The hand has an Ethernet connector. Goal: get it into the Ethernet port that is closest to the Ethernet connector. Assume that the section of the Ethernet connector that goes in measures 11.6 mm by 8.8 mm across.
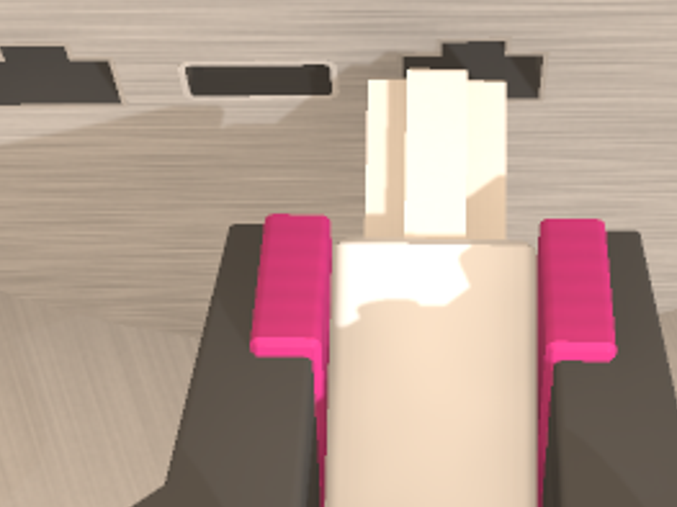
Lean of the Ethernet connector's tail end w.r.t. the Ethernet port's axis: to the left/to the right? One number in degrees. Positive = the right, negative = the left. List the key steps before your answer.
Tip at (437, 93)
30 mm back along its center line: (432, 436)
If it were straight, that would be at (444, 418)
The difference has a component of 13.6 px to the left
At about 12.41 px/mm, that's 13.6 / 12.41 = 1.1 mm
Its tail end leans asin(1.1 / 30) = 2° that way, so its tip points to the right
Final answer: -2
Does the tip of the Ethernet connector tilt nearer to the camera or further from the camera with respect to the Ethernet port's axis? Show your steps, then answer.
Tip at (437, 93)
30 mm back along its center line: (432, 436)
If it were straight, that would be at (444, 418)
The difference has a component of 22.4 px further from the camera
At about 4.44 px/mm, that's 22.4 / 4.44 = 5.0 mm
Its tail end leans asin(5.0 / 30) = 10° that way, so its tip points nearer to the camera
Final answer: nearer
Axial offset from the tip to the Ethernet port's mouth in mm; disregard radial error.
2.0 mm
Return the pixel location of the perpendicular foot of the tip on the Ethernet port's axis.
(472, 97)
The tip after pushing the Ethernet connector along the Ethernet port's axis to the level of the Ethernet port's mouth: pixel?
(436, 73)
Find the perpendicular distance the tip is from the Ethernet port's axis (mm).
3.2
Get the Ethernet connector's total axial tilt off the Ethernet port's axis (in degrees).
10
